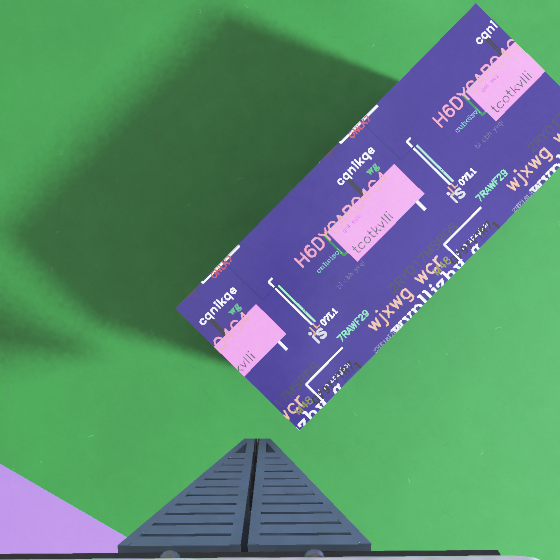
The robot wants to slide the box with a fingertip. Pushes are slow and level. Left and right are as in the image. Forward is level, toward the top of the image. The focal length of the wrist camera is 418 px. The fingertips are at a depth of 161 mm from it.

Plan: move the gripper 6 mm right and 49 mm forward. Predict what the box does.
It slides, and turns clockwise by about 10° (seen from above).
